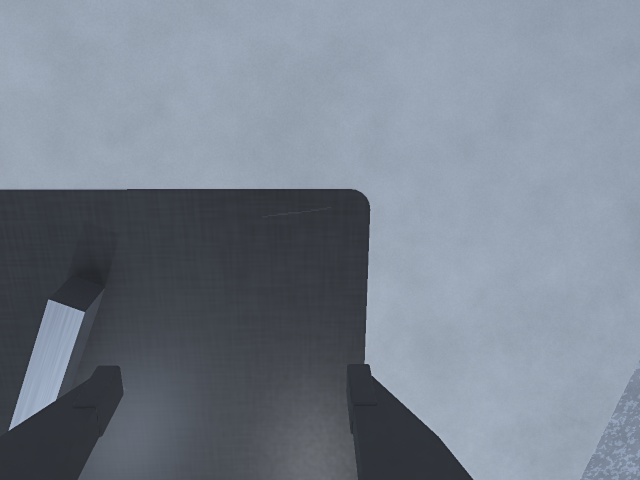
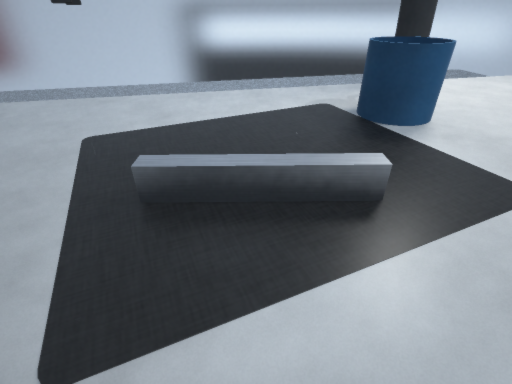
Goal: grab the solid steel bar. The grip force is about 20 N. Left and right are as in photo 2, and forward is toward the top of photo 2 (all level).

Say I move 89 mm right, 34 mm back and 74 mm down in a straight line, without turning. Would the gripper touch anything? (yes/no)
no
